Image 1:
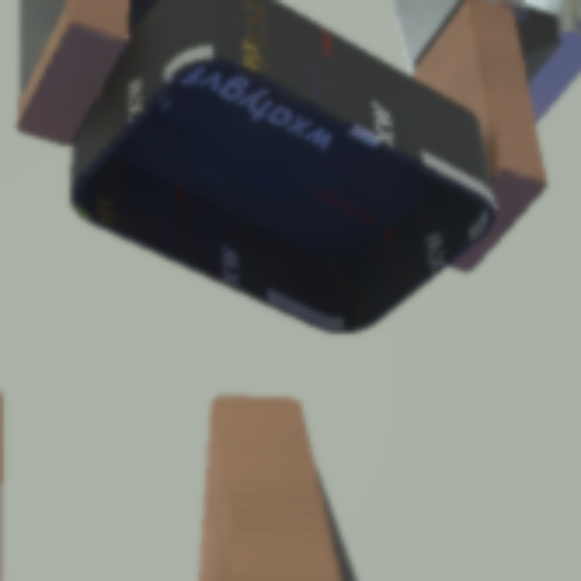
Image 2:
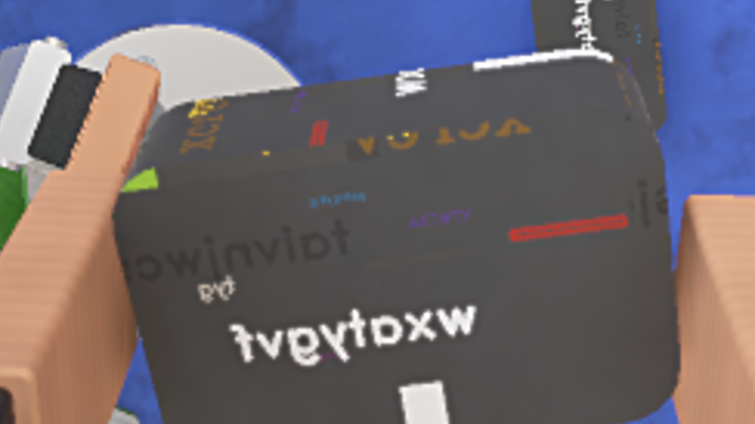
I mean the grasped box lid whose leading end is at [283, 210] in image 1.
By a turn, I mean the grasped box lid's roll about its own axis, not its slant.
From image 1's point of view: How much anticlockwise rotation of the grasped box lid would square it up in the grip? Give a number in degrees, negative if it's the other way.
11
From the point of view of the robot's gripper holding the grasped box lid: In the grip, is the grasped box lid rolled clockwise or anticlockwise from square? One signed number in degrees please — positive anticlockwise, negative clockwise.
11
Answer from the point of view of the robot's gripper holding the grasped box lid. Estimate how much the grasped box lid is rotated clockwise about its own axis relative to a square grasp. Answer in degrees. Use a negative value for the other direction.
-11
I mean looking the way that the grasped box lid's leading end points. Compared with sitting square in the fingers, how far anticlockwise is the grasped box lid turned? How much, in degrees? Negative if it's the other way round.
11
